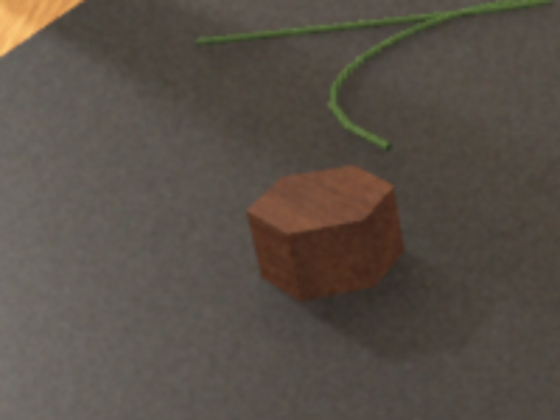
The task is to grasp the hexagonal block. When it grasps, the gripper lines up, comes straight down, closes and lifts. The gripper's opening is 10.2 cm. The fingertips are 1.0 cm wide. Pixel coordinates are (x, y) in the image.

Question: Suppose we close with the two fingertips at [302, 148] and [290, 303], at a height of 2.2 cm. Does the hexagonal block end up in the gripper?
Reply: Yes
